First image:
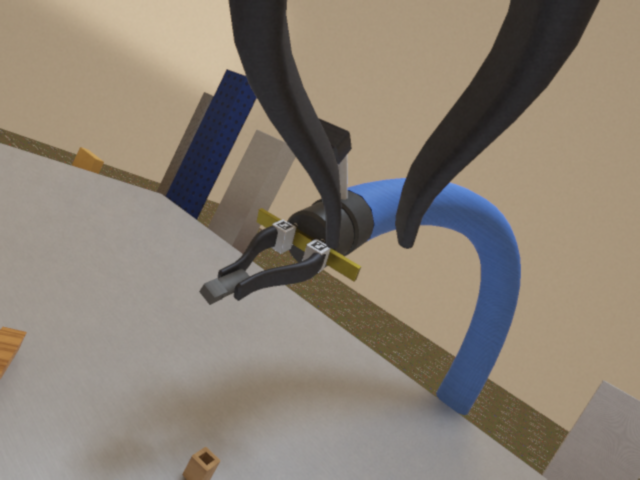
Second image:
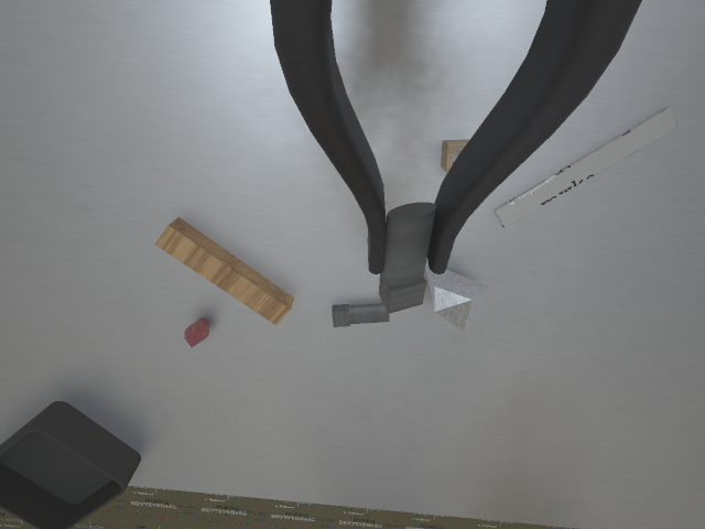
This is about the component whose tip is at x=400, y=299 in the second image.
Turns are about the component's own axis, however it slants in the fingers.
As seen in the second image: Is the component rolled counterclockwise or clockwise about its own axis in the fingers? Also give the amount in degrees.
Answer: Counterclockwise, 19 deg
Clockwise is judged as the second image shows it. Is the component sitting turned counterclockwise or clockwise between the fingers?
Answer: Counterclockwise
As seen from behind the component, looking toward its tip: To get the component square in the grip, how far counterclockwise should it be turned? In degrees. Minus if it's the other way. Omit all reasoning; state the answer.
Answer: -19
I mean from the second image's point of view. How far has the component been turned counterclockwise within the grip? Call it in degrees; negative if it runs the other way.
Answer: +19
